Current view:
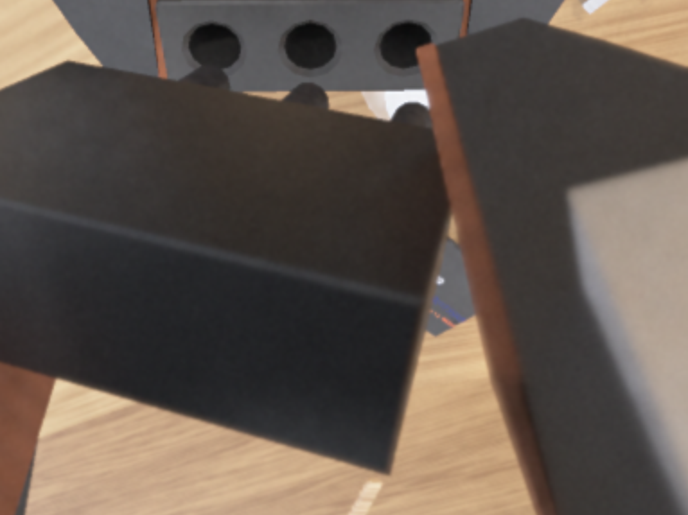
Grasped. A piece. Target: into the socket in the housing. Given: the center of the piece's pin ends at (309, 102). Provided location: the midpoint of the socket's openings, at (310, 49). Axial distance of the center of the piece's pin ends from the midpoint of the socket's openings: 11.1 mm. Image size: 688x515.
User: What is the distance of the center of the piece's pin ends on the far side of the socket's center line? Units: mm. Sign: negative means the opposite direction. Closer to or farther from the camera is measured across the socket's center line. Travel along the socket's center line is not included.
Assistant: 0.2
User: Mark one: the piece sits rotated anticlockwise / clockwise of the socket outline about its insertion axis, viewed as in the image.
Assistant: clockwise
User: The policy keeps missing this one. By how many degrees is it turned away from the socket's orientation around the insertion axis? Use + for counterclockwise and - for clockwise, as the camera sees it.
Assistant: -3.3°
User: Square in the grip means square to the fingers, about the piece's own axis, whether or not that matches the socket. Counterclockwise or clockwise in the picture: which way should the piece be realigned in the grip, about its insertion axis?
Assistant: counterclockwise
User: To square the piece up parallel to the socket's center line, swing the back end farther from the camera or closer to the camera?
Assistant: farther
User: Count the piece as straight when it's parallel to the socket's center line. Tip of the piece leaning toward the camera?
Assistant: No
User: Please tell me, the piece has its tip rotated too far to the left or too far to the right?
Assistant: Too far to the right.
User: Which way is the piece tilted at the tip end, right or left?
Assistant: Right
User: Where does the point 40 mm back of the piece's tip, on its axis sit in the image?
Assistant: (135, 287)
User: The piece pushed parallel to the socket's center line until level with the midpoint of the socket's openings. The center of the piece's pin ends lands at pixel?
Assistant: (309, 50)
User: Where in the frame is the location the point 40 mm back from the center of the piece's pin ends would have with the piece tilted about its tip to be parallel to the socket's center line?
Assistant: (311, 421)
